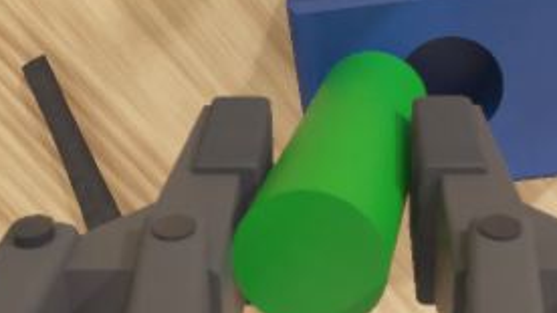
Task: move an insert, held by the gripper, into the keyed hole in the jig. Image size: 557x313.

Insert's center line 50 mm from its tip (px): (320, 237)
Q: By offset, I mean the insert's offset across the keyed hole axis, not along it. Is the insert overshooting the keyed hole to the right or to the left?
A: left
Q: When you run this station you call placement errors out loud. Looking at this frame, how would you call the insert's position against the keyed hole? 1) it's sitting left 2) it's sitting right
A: 1
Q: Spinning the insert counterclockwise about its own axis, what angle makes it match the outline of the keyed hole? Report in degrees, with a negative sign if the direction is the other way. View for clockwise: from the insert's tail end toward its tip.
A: +7
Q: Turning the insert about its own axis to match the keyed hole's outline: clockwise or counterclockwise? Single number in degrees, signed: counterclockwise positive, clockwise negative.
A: +7
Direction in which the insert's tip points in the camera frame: [0.15, -0.32, 0.94]
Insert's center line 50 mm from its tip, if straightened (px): (387, 251)
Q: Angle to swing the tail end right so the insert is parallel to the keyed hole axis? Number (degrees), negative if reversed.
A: +9
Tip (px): (373, 103)
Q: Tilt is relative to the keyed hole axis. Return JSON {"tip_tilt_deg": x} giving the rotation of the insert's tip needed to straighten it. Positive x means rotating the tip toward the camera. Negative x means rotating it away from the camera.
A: {"tip_tilt_deg": 4}
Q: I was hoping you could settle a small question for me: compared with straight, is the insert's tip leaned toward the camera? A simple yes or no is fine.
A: No
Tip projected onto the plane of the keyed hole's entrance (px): (372, 100)
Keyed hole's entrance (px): (449, 88)
